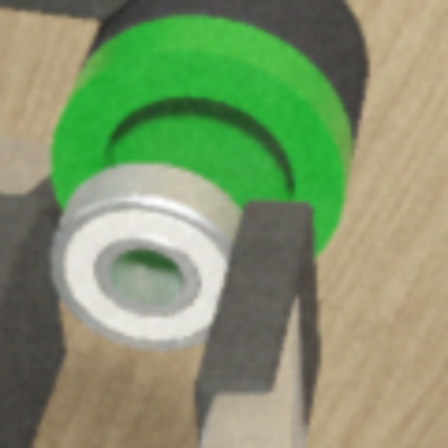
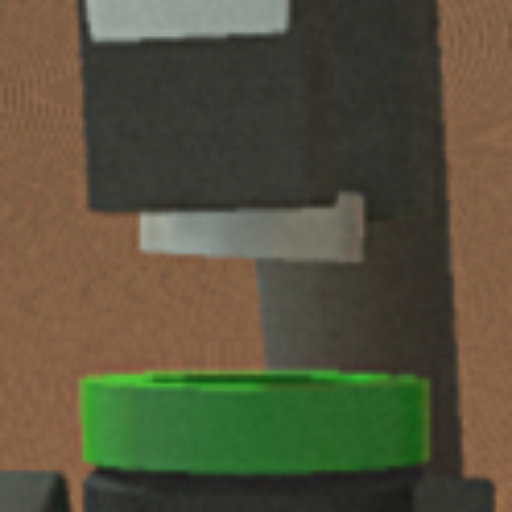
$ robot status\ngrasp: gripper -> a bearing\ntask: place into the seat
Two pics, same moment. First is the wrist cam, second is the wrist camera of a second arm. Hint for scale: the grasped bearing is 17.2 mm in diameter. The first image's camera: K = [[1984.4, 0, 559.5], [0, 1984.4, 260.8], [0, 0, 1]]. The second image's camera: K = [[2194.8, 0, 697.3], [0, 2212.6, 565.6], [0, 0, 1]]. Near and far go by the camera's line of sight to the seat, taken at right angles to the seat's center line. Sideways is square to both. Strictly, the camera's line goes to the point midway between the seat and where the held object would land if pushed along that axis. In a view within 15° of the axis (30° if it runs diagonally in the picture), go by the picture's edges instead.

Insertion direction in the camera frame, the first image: [0.02, -0.58, 0.81]
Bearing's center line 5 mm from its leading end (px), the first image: (147, 276)
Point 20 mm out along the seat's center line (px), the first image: (158, 308)

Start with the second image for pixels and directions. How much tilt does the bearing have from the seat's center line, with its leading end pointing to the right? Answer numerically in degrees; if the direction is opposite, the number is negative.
-2

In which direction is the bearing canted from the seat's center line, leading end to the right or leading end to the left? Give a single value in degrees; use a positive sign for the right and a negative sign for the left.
-2
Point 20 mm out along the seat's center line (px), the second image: (254, 125)
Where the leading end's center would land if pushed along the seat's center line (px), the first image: (177, 181)
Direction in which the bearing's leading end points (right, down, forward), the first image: [0.03, -0.62, 0.79]
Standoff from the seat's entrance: 9.8 mm

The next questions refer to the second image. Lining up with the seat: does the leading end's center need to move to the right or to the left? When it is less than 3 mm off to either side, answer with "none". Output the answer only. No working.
none
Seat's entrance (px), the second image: (257, 379)
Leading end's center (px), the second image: (251, 255)

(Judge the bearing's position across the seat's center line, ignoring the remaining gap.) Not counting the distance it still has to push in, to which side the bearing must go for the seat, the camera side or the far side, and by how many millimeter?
To the far side, 2.0 mm.

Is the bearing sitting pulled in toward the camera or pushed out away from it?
Pulled in toward the camera, 2.0 mm.
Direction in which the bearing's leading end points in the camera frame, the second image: [-0.05, 0.99, 0.14]
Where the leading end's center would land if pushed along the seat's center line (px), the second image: (253, 381)
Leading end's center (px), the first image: (158, 242)

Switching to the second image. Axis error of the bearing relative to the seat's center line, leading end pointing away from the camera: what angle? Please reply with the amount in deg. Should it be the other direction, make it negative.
1

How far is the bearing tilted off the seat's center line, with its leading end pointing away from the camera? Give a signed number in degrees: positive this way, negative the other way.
1
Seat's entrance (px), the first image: (198, 178)
